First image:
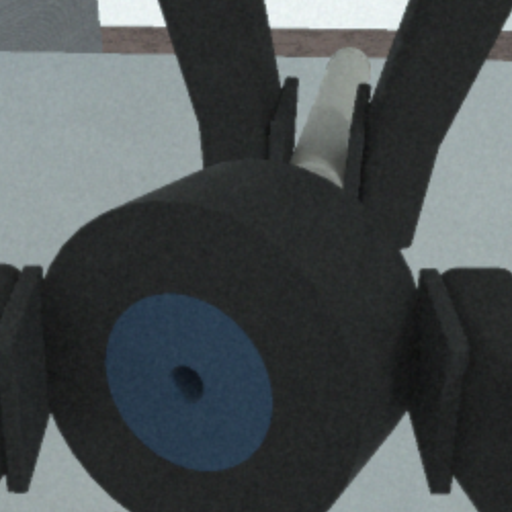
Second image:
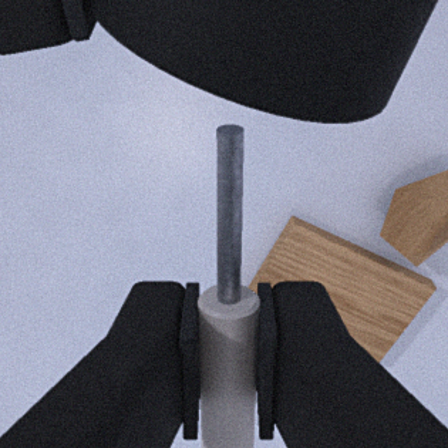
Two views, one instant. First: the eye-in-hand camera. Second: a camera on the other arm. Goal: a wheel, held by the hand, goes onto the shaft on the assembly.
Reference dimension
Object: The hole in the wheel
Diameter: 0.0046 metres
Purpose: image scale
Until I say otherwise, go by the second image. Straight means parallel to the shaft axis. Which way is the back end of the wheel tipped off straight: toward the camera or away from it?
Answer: The back end is tipped toward the camera.

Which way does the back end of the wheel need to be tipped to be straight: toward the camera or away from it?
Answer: The back end needs to be tipped away from the camera.

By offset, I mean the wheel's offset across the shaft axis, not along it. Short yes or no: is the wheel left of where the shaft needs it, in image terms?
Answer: No

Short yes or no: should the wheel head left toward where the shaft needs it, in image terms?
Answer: Yes

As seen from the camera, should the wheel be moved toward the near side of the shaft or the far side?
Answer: near

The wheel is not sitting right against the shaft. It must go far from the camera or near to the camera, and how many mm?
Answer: Near to the camera, by 4.5 mm.

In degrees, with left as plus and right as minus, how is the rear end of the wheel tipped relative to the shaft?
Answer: -18.5°

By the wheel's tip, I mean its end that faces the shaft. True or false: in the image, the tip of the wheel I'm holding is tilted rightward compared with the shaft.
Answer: False
